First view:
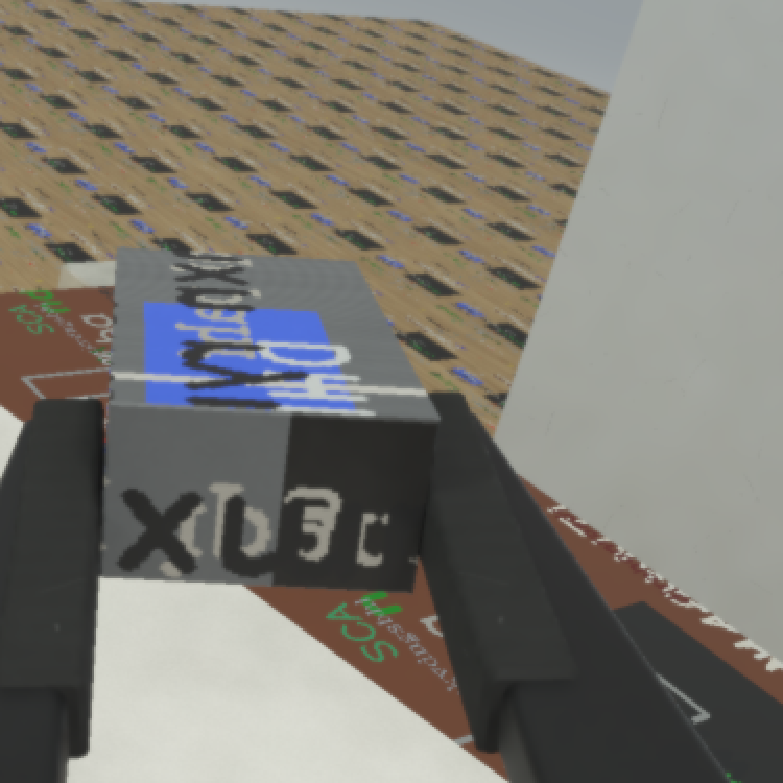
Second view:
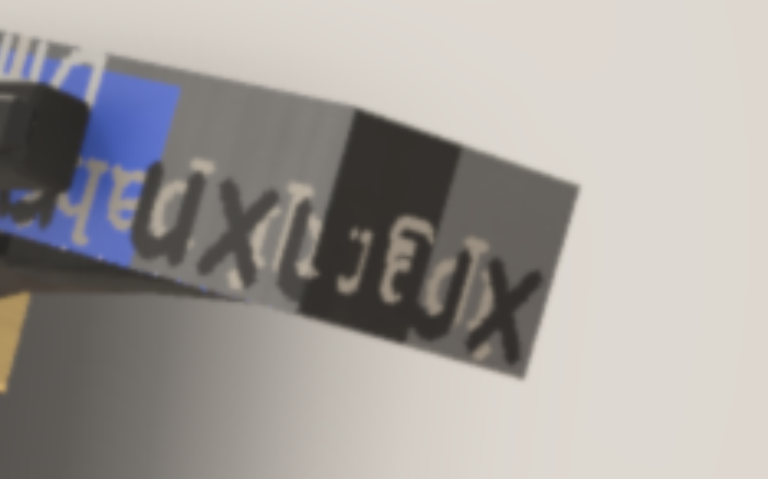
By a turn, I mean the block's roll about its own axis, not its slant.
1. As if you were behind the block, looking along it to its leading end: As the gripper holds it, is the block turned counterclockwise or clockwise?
clockwise
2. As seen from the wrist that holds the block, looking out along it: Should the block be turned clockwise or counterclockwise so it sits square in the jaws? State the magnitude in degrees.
5° counterclockwise
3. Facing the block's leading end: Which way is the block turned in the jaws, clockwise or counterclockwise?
counterclockwise
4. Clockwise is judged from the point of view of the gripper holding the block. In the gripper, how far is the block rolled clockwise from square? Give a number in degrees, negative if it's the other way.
5
